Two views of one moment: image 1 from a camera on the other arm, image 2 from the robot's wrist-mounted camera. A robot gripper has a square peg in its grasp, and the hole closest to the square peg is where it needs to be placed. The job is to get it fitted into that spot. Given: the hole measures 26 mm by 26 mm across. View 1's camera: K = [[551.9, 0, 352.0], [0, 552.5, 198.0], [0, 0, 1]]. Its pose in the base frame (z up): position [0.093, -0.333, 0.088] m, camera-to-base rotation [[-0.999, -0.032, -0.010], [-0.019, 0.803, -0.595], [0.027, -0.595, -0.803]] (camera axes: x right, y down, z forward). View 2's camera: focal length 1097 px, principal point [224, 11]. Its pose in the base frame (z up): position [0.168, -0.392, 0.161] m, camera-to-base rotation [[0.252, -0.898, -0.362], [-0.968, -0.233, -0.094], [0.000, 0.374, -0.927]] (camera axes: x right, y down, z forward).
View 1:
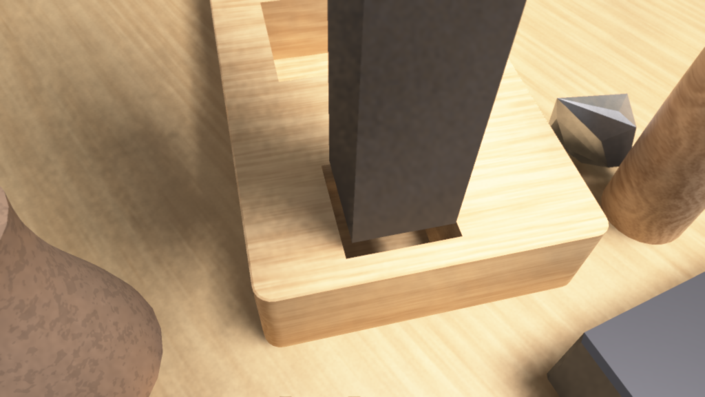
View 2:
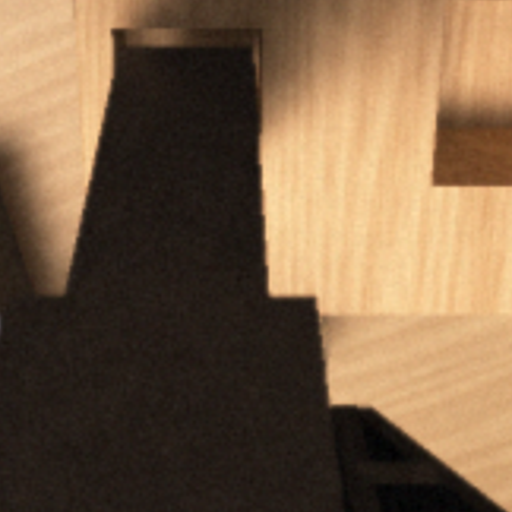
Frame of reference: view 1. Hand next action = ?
It's lined up and straight, so slide it straight in.
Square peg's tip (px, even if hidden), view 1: [389, 193]
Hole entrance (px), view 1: [388, 199]
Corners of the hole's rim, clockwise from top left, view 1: [321, 165], [425, 148], [462, 236], [346, 259]
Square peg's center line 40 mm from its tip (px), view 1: [409, 47]
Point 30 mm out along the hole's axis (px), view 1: [402, 102]
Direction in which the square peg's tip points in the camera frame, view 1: [-0.03, 0.59, 0.80]
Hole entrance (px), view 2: [188, 96]
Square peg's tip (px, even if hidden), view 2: [187, 102]
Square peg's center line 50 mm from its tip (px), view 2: [175, 274]
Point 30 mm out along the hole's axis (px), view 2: [181, 186]
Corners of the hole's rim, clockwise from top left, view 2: [111, 28], [263, 28], [261, 161], [116, 161]
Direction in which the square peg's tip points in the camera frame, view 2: [0.00, -0.37, 0.93]
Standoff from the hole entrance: 2 mm
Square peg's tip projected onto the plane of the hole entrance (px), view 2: [188, 96]
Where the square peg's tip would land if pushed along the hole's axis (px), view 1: [388, 199]
